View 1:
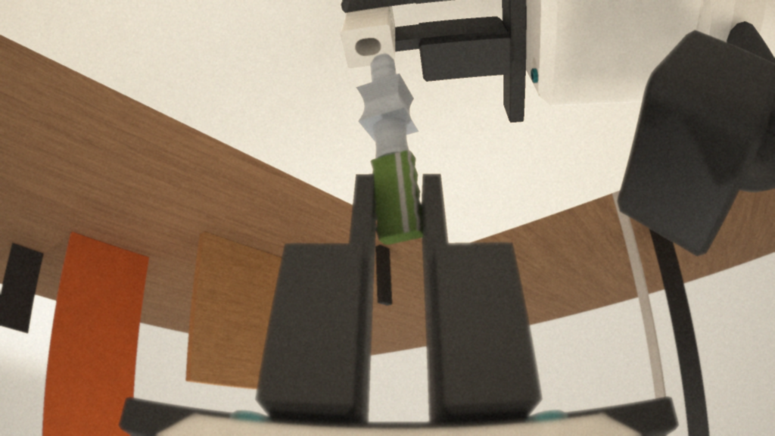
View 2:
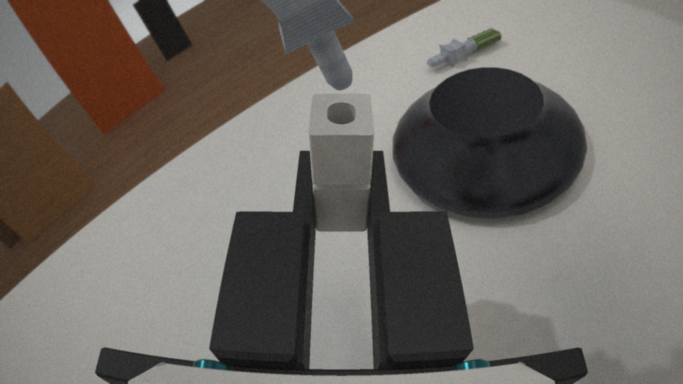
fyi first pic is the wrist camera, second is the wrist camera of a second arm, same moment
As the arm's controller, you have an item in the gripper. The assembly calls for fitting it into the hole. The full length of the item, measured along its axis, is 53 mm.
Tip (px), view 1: (381, 58)
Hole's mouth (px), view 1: (368, 46)
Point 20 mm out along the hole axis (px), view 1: (364, 77)
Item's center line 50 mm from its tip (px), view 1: (400, 226)
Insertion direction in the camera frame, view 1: [0.01, -0.72, 0.69]
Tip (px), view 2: (342, 82)
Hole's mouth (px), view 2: (341, 112)
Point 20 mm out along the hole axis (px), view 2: (341, 21)
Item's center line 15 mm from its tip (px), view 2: (307, 12)
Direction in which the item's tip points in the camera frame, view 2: [0.37, 0.60, 0.71]
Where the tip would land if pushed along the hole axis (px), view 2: (342, 125)
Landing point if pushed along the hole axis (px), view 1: (382, 44)
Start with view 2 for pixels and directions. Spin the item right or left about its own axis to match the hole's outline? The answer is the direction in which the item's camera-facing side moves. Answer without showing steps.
Left
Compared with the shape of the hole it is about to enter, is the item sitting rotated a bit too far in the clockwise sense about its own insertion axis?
No
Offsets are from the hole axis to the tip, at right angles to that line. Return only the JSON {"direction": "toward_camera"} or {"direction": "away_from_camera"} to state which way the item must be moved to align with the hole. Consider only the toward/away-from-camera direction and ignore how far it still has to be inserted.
{"direction": "away_from_camera"}
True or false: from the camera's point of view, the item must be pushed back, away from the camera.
True
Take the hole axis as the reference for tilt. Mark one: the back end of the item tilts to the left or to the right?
left
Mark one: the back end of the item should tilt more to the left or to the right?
right
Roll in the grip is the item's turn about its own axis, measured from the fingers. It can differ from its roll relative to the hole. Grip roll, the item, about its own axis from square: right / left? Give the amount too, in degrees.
Right, 20°
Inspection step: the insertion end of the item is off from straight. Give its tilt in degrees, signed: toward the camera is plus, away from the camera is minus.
-3°
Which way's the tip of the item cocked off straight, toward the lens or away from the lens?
Away
